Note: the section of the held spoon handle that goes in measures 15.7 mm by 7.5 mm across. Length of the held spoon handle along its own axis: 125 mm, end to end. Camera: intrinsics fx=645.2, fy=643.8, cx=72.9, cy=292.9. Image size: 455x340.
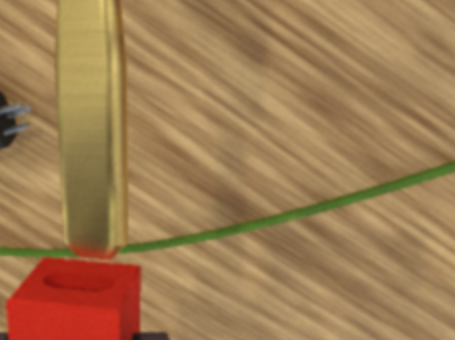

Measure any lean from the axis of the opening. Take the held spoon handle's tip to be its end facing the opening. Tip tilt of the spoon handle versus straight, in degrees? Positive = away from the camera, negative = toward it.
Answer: -2.8°
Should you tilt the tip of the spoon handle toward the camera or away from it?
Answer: away
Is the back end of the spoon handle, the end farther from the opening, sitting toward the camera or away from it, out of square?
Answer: Away from it
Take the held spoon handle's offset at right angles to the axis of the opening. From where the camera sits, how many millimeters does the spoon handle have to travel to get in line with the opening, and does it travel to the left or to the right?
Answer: 4.1 mm, to the left
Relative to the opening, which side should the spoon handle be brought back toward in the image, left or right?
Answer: Left
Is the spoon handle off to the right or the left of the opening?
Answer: It's off to the right.
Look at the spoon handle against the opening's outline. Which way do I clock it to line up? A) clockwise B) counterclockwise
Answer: B
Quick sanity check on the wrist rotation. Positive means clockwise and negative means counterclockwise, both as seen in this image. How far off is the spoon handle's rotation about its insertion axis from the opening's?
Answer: 7.8°
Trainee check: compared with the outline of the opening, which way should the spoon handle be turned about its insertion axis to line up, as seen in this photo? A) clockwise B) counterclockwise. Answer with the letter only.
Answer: B
